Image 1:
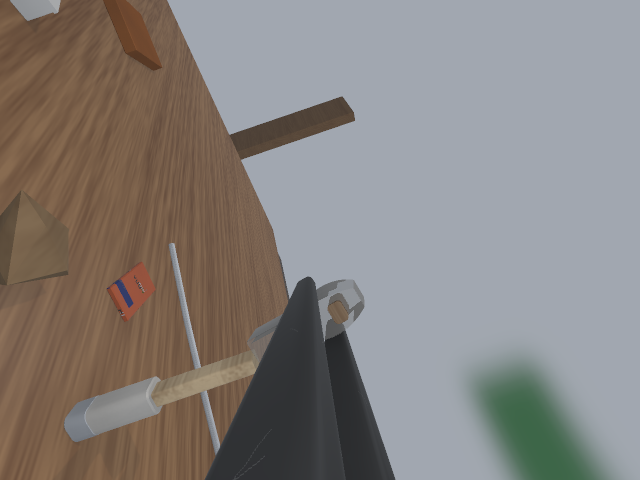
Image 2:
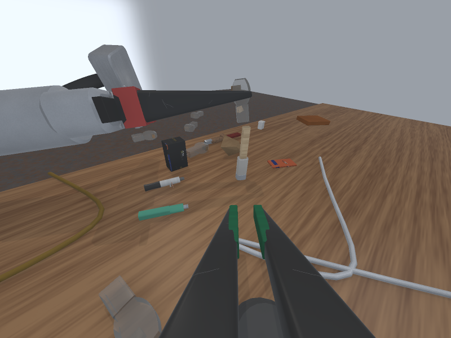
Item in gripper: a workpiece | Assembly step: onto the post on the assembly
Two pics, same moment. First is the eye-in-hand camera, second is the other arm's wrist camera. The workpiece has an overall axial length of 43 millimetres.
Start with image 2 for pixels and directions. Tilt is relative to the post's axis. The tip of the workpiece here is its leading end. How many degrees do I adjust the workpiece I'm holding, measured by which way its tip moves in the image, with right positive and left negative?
-10°

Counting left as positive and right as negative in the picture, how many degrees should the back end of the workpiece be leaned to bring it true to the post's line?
-10°

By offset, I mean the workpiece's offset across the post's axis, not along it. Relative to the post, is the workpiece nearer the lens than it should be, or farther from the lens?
Farther

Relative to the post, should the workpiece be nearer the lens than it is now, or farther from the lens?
Nearer

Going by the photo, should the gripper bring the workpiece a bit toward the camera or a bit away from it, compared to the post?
A bit toward the camera, 5 mm.

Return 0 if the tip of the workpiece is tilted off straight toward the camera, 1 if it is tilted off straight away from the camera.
0

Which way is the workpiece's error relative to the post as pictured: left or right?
Left
